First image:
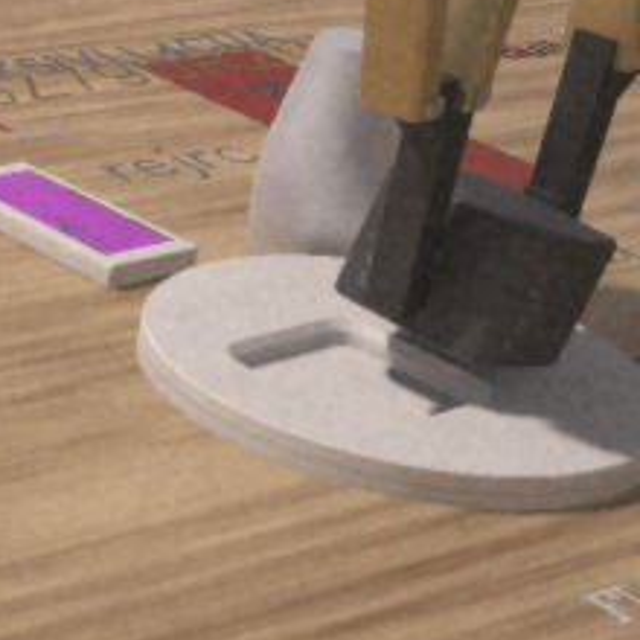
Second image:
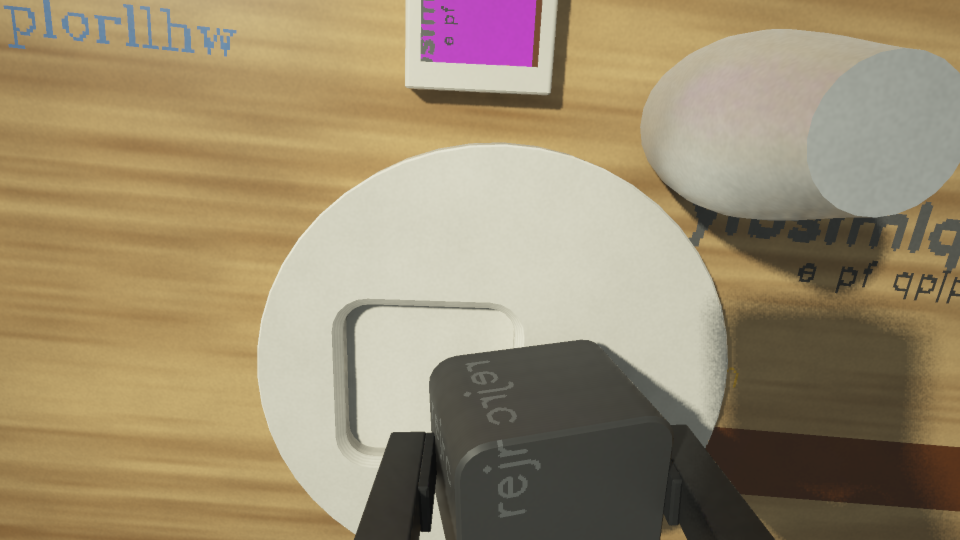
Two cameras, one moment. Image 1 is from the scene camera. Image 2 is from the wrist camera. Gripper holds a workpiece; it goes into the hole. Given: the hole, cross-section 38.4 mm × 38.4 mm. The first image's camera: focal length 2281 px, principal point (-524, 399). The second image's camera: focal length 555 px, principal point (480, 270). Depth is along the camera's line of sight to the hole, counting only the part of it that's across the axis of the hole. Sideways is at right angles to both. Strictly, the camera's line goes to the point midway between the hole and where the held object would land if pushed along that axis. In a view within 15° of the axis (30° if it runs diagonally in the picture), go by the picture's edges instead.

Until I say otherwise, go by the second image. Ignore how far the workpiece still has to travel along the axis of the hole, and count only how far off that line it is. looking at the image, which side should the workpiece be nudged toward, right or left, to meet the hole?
left
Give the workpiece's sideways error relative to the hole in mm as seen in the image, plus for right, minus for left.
+20 mm
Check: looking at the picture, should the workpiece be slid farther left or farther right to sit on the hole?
Farther left
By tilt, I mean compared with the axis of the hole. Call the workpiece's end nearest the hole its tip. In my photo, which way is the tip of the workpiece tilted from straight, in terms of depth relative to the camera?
Toward the camera
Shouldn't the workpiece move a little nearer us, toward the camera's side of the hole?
Yes
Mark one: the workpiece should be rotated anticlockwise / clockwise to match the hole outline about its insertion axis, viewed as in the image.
clockwise
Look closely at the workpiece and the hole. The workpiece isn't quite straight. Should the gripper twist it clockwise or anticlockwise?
clockwise
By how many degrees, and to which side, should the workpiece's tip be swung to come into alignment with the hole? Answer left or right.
13 degrees, right
